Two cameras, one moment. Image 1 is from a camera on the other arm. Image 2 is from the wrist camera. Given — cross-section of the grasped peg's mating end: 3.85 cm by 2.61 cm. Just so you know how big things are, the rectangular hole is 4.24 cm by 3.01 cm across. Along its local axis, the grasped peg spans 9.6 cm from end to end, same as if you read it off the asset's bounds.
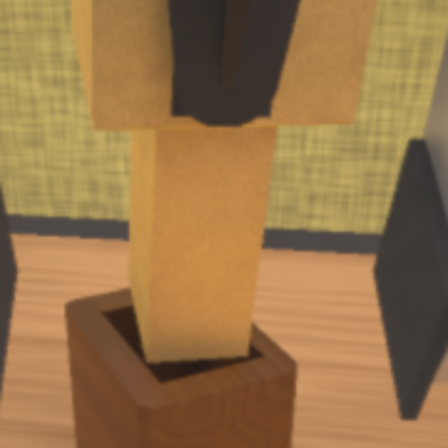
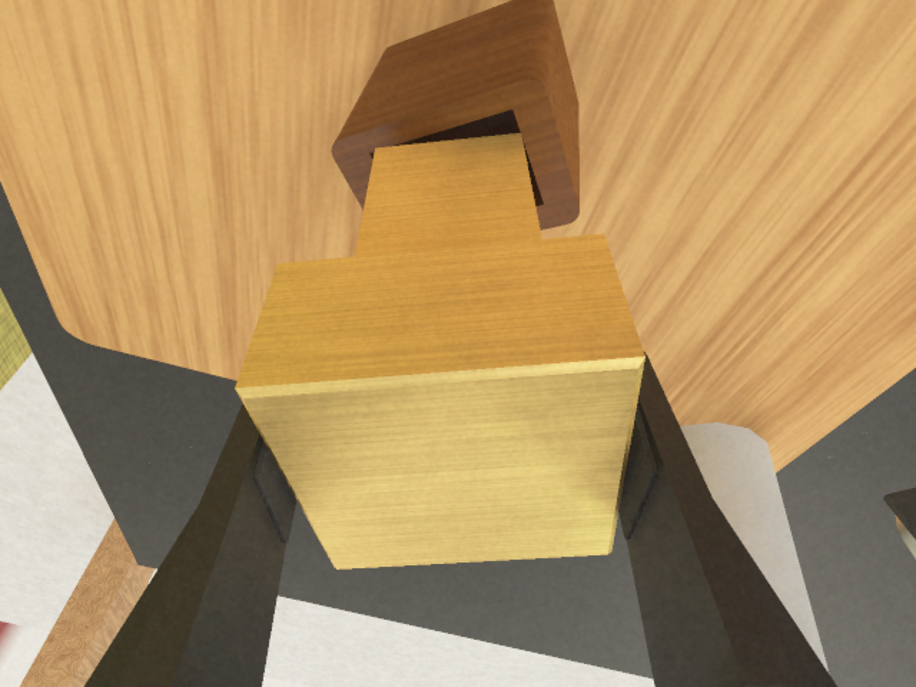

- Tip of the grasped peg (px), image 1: (184, 314)
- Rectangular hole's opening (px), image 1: (179, 333)
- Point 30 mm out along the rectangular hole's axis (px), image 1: (178, 232)
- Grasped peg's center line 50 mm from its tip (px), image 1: (196, 144)
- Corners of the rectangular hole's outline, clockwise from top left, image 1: (100, 312), (194, 291), (265, 356), (160, 384)
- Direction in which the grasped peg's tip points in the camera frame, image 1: [-0.04, 0.77, 0.63]
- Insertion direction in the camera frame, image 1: [0.02, 0.86, 0.51]
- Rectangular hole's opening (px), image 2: (457, 179)
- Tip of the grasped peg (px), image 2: (452, 184)
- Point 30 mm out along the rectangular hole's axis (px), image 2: (441, 244)
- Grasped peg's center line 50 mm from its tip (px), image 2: (454, 303)
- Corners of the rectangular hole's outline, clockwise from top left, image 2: (369, 153), (512, 109), (544, 204), (412, 236)
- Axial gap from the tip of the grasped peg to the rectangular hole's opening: 5.6 mm
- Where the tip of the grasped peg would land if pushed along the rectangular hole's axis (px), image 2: (455, 174)
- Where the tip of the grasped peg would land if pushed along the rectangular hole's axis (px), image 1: (184, 332)

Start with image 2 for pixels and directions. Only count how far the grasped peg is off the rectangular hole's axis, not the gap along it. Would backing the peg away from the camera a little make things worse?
No

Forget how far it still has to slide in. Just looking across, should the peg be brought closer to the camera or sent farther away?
farther away

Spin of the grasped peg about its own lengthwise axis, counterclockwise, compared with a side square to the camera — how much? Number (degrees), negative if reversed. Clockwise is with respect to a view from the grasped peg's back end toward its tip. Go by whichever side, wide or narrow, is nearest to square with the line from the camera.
5.5

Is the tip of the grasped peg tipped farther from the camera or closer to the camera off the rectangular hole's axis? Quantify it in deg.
Farther, 4.7°

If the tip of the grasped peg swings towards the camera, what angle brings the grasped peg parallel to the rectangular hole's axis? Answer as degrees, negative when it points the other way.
4.7

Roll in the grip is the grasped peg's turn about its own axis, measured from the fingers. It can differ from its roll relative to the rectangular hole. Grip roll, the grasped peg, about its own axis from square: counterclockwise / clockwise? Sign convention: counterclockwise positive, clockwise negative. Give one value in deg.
5.6

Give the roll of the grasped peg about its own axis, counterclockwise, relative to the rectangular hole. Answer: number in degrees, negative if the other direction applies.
-15.3

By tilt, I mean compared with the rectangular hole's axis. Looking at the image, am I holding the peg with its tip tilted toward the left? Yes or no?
Yes

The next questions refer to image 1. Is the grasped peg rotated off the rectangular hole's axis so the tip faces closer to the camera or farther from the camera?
Farther

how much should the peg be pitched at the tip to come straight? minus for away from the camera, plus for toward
+8.2°

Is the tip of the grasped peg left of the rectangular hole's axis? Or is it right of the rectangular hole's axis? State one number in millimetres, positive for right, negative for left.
1.5

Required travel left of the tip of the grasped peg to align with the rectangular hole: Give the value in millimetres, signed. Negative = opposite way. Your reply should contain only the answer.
1.5

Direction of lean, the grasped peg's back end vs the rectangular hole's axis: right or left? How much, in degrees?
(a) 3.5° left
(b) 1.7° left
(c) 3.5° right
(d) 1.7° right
c

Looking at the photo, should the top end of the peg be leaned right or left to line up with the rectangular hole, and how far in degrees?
Left, 3.5°
